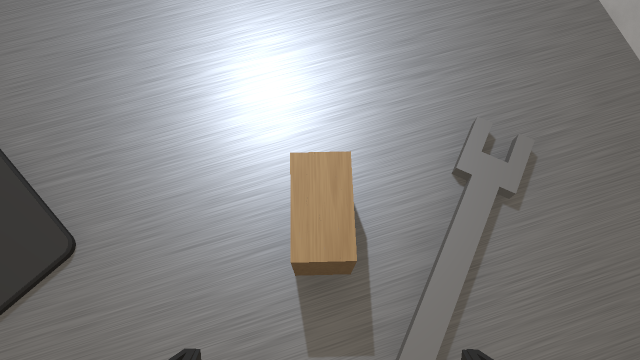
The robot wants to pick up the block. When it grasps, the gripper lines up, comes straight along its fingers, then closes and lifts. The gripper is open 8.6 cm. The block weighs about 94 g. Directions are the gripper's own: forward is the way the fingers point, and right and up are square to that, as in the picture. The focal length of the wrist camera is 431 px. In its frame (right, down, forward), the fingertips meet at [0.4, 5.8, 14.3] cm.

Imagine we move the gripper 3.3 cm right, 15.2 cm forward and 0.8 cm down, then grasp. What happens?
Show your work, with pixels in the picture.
Open fingertips: [310, 221] and [436, 221]
Their height above the table: 3.0 cm
Way in: a finger hits the block at [302, 242].
Answer: A finger hits the block on the way in.

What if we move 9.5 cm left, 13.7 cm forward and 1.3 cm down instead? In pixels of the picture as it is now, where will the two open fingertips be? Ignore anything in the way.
[111, 234] and [245, 235]
